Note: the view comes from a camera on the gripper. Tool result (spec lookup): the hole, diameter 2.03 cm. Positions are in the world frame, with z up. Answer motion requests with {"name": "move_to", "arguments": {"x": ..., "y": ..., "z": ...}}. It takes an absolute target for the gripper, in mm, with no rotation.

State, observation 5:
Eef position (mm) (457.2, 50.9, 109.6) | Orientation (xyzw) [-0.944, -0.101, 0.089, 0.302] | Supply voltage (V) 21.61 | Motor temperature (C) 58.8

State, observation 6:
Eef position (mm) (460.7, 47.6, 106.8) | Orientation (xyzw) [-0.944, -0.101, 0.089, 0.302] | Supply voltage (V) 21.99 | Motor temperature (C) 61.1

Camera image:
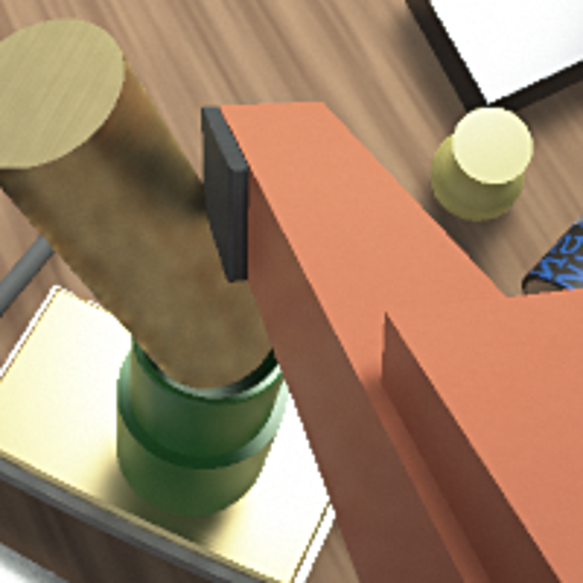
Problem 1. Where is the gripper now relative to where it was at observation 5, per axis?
(3.5, -3.3, -2.8)

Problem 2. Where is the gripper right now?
(460.7, 47.6, 106.8)
